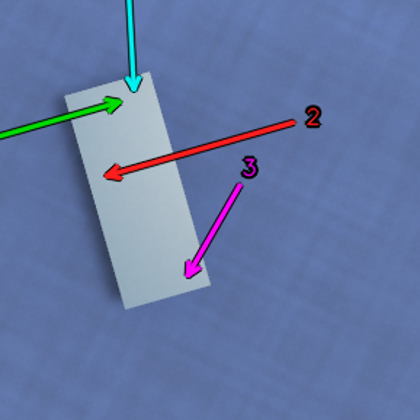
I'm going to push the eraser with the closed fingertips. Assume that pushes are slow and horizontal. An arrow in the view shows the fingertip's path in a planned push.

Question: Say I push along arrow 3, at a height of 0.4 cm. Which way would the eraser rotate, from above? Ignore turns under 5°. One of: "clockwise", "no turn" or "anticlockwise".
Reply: clockwise
